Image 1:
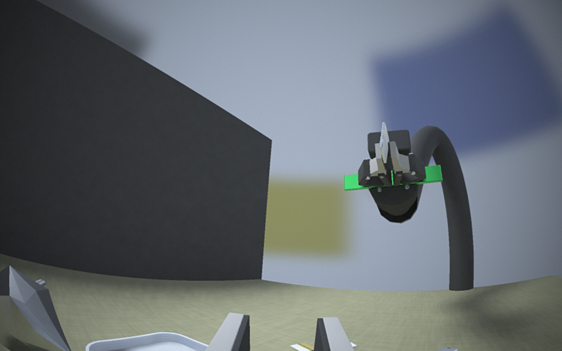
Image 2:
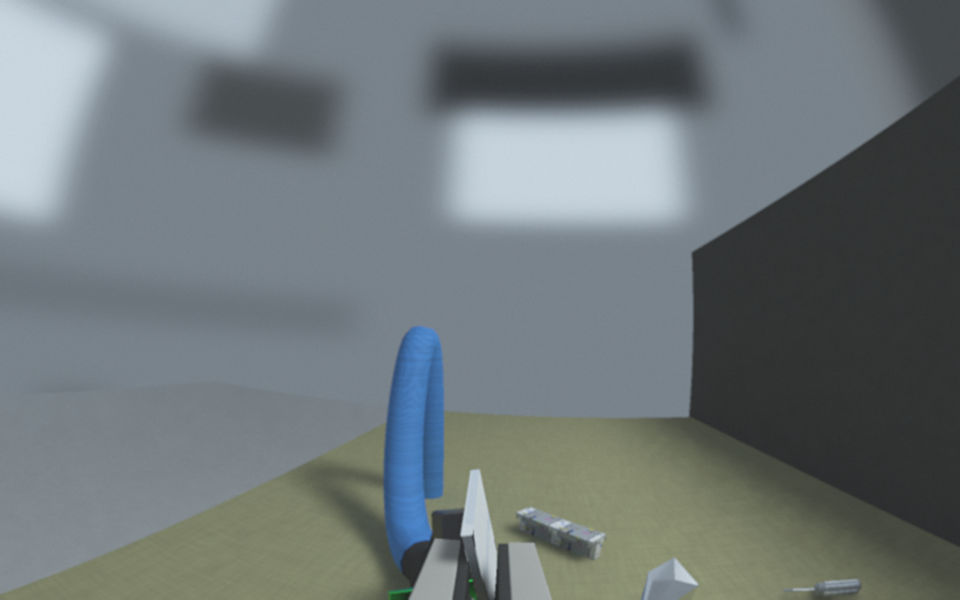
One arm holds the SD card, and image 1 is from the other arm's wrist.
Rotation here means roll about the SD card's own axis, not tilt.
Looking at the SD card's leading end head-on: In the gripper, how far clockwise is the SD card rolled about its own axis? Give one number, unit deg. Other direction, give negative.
13
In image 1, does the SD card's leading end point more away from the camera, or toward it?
Toward
